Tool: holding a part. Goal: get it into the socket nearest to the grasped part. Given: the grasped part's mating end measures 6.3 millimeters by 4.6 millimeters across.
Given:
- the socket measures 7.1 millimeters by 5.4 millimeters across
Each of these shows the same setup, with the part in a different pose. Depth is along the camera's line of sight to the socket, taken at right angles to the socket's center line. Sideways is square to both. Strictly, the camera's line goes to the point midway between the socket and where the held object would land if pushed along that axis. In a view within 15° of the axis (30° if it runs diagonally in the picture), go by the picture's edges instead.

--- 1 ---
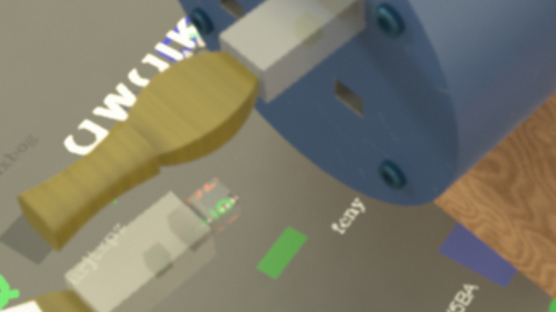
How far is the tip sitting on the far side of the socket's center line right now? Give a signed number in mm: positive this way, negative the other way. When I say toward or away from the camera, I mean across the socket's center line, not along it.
0.0

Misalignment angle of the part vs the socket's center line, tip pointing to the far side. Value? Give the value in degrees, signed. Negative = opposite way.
0

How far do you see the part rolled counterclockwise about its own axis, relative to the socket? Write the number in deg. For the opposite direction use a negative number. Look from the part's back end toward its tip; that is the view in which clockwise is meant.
0
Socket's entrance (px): (348, 97)
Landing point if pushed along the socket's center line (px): (348, 97)
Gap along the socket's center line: 29.6 mm

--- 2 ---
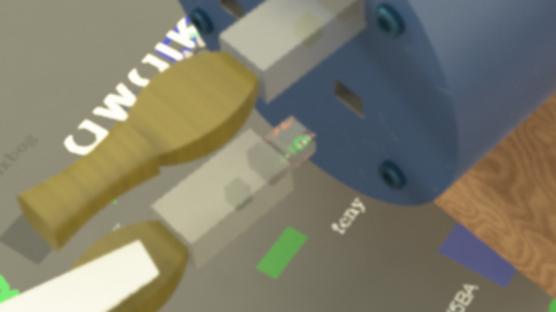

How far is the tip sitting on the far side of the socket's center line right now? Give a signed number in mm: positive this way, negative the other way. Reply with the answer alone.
0.3

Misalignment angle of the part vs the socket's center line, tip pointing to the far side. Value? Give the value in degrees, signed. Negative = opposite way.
0

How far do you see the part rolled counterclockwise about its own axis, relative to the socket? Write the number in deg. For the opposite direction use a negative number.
0
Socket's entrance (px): (348, 97)
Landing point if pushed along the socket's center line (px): (347, 97)
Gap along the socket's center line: 11.2 mm

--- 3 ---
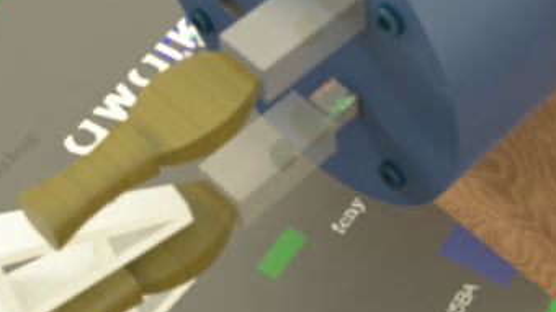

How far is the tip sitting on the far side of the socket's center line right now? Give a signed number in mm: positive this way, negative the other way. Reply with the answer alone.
-1.5

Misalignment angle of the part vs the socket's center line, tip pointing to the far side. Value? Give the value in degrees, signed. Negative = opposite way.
0

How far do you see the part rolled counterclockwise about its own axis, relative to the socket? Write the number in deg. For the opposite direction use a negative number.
0
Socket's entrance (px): (348, 97)
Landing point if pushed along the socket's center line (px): (348, 92)
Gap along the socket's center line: 0.7 mm

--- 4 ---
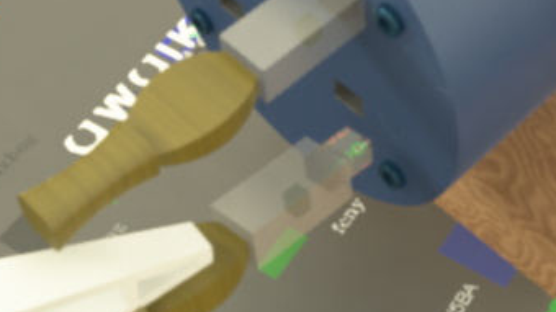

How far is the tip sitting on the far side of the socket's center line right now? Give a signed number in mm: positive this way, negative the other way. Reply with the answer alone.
-2.9

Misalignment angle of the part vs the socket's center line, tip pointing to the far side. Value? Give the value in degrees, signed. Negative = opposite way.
7

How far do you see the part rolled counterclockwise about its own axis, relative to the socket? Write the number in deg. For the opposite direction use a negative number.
12
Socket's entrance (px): (348, 97)
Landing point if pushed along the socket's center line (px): (380, 126)
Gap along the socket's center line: 5.3 mm

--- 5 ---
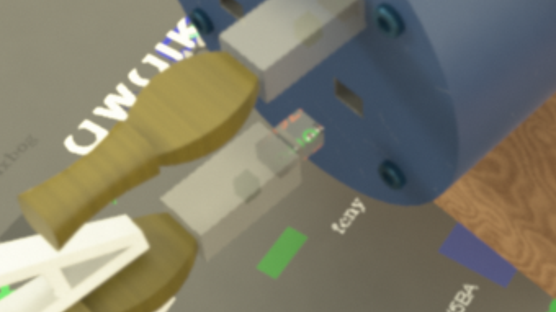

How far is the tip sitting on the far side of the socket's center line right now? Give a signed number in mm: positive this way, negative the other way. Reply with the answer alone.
0.1

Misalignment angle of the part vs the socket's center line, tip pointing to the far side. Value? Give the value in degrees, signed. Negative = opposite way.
0

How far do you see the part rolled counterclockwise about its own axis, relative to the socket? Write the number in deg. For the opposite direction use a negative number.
0
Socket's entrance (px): (348, 97)
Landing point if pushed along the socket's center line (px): (347, 97)
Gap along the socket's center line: 9.1 mm

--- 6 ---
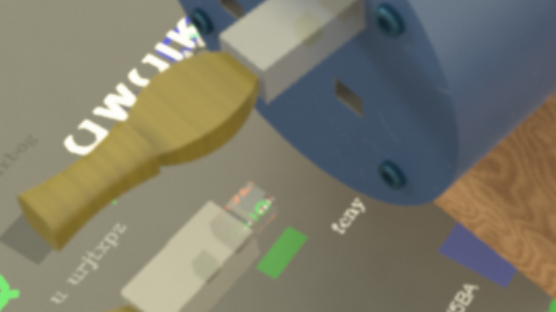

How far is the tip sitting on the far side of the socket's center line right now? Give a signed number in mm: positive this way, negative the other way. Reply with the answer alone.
9.0

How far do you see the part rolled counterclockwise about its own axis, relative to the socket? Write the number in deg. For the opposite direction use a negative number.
2
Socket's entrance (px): (348, 97)
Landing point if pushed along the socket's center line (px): (347, 127)
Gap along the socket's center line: 21.6 mm

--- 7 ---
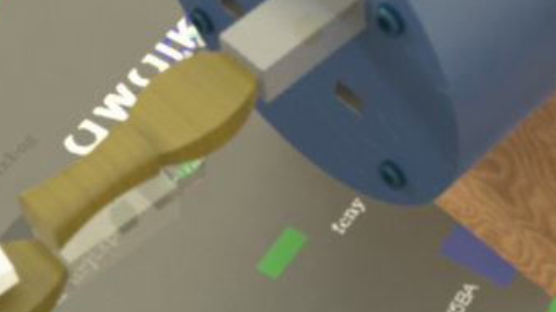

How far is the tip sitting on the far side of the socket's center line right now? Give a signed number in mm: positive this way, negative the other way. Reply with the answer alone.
6.3

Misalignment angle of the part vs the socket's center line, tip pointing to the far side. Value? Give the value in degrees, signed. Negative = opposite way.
4

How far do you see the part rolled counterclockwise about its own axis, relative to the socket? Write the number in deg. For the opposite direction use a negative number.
0
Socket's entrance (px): (348, 97)
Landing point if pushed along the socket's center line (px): (308, 69)
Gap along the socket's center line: 28.4 mm

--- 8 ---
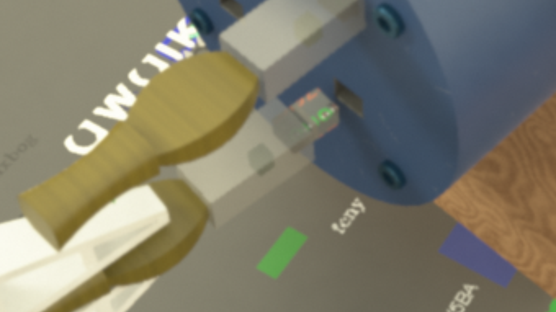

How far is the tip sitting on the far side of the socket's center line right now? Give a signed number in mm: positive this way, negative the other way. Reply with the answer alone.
4.6

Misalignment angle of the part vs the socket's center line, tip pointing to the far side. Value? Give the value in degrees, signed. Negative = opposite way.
-3

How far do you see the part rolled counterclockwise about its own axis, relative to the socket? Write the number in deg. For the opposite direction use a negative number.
0
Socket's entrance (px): (348, 97)
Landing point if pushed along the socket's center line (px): (336, 98)
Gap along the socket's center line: 2.1 mm
